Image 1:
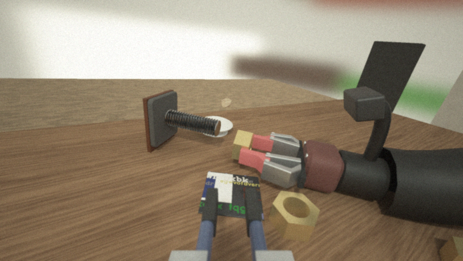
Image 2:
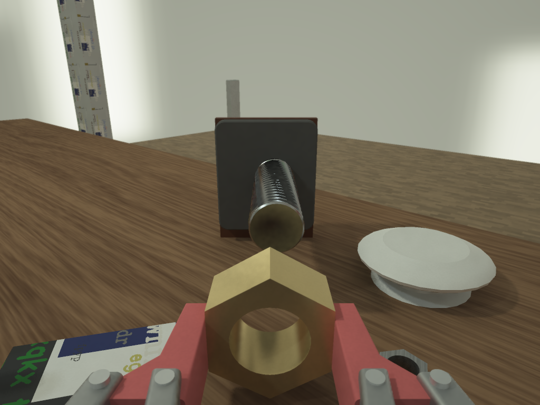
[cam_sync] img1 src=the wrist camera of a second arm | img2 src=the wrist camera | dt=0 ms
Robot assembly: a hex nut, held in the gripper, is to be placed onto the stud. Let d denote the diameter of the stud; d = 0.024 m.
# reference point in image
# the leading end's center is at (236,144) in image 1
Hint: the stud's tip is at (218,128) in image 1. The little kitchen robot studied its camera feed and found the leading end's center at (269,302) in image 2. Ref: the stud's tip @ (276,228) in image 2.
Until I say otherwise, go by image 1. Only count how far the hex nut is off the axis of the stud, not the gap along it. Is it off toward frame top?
No
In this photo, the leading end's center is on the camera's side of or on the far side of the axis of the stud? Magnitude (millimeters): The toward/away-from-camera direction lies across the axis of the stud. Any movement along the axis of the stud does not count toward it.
Far side, 5 mm
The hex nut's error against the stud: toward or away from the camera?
Away
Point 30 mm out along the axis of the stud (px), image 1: (239,133)
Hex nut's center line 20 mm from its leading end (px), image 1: (250,147)
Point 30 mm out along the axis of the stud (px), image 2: (277,264)
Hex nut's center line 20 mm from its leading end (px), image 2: (269,341)
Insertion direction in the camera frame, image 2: [0.00, -0.33, 0.94]
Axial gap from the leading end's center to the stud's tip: 28 mm
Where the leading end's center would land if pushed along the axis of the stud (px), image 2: (269,264)
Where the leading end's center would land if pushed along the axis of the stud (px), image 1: (216,139)
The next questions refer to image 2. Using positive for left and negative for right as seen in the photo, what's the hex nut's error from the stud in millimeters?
+3 mm
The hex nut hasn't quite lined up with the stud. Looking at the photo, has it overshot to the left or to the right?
It has overshot to the left.
